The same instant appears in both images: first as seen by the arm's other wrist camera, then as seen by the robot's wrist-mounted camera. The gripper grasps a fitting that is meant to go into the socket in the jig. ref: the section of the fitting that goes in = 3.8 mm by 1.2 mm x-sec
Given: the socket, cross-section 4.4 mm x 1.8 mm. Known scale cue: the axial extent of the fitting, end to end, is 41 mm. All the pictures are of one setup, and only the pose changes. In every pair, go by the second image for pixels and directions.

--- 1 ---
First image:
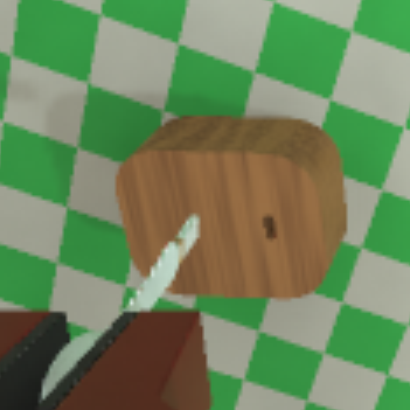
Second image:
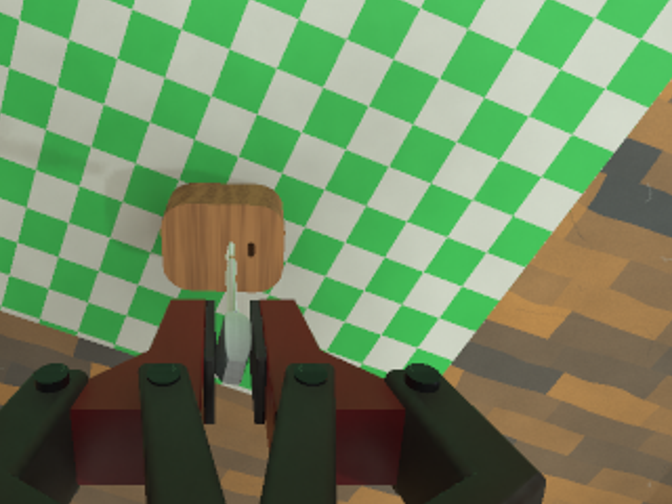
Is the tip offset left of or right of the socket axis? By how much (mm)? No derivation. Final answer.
Left, 5.2 mm
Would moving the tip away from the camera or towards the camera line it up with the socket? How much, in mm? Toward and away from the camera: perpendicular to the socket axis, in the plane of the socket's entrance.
Away, 8.3 mm
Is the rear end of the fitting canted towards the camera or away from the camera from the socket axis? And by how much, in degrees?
Towards, 1 degree
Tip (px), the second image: (230, 248)
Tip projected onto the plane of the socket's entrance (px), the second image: (232, 221)

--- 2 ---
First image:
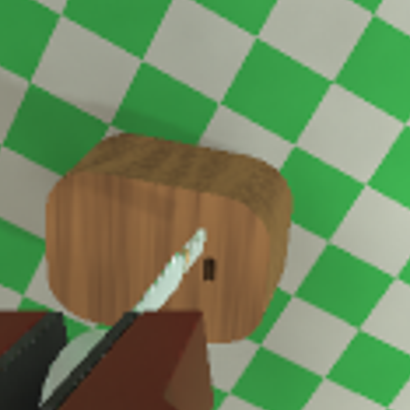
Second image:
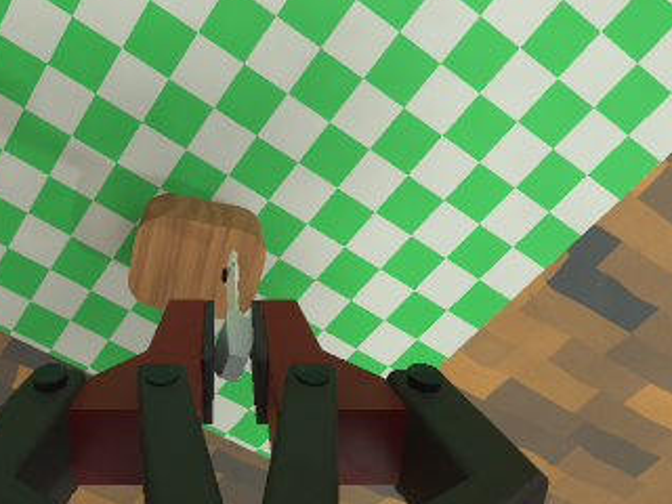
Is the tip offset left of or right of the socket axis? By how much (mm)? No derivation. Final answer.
Right, 1.7 mm
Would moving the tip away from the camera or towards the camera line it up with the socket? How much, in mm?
Away, 7.8 mm
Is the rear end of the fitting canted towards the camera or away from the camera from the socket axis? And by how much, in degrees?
Towards, 5 degrees
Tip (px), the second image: (231, 257)
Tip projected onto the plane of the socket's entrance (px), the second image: (231, 248)

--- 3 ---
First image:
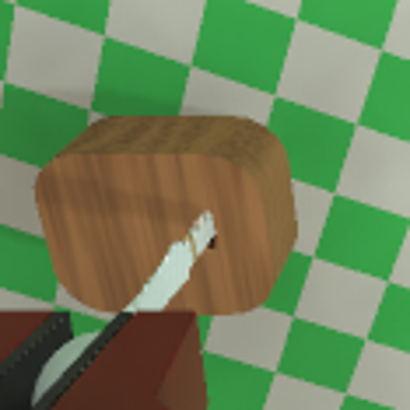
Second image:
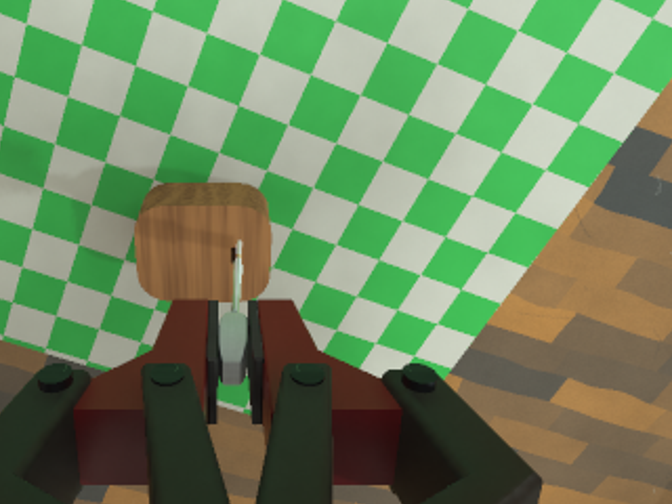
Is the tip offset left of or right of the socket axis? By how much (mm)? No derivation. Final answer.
Right, 1.3 mm
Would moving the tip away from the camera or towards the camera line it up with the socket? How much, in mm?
Away, 3.1 mm
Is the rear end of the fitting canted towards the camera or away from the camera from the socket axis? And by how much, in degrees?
Away, 1 degree
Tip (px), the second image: (239, 247)
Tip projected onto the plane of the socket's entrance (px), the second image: (239, 244)
